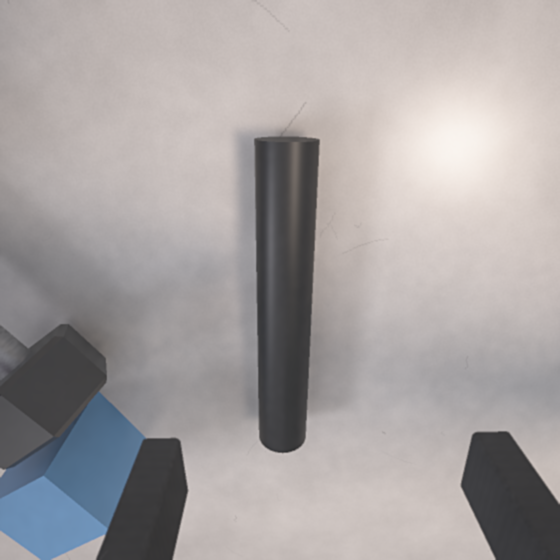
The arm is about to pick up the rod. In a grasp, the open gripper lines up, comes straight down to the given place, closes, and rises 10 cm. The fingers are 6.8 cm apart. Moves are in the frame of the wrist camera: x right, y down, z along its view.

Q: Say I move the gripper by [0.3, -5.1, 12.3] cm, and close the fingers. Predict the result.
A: It's held firmly, and lifts cleanly.
